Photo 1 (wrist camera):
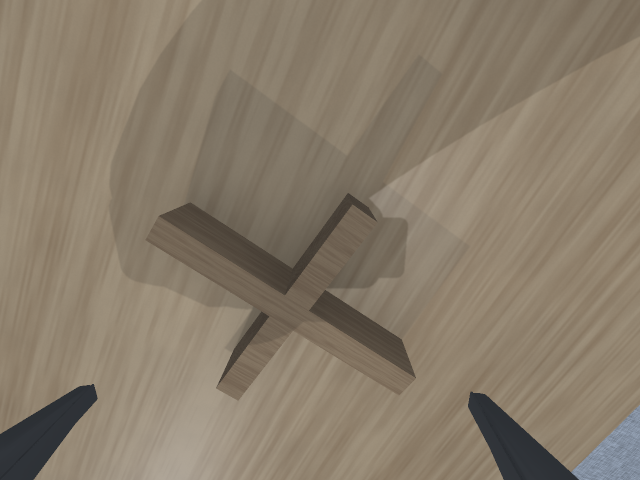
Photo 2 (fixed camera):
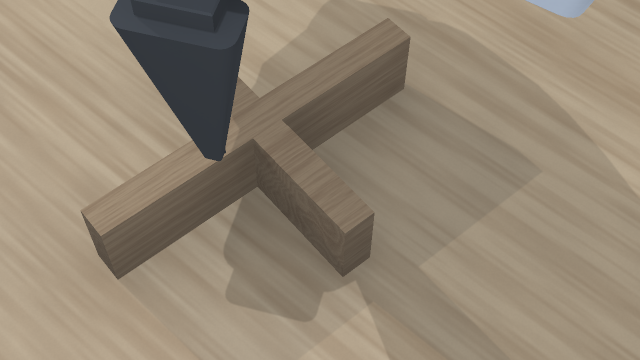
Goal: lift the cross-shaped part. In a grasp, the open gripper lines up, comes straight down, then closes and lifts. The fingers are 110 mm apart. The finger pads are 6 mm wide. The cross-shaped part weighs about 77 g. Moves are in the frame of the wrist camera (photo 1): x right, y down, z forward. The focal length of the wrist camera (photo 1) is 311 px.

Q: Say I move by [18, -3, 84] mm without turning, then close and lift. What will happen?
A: It's held firmly, and lifts cleanly.

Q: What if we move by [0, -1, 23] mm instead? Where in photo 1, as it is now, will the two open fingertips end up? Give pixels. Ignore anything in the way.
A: [139, 360] and [439, 365]

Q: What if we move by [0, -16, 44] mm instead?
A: [168, 306] and [419, 309]

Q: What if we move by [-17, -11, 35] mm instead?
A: [116, 324] and [385, 328]
